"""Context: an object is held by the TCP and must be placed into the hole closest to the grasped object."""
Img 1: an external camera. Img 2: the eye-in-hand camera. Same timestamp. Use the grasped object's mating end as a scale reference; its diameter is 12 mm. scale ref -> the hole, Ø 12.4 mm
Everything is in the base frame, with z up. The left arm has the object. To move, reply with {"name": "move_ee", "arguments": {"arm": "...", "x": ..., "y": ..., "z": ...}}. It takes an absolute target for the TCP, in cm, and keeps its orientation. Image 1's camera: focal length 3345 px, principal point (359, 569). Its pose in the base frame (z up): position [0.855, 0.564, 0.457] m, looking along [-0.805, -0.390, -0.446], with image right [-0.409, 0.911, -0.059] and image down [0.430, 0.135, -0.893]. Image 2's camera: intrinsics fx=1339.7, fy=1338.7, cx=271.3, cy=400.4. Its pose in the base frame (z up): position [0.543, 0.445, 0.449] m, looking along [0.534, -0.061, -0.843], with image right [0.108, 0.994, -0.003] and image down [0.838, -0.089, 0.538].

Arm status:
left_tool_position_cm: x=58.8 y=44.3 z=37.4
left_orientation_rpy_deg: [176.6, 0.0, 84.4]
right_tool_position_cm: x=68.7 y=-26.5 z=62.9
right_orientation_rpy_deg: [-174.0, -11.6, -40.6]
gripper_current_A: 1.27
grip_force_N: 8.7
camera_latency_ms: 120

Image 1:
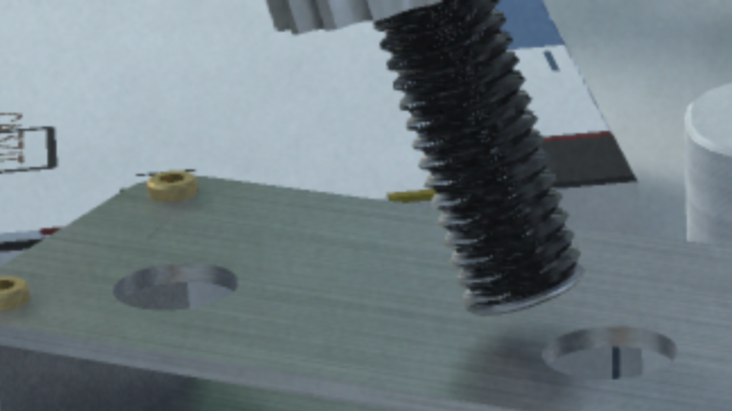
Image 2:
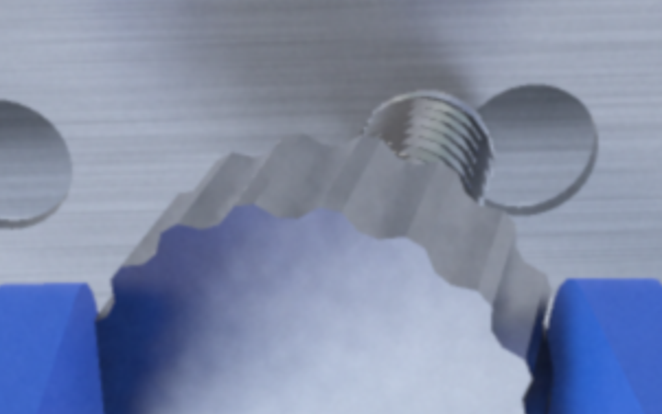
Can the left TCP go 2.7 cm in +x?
{"name": "move_ee", "arguments": {"arm": "left", "x": 61.5, "y": 44.3, "z": 37.4}}
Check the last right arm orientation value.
[-174.0, -11.6, -40.6]
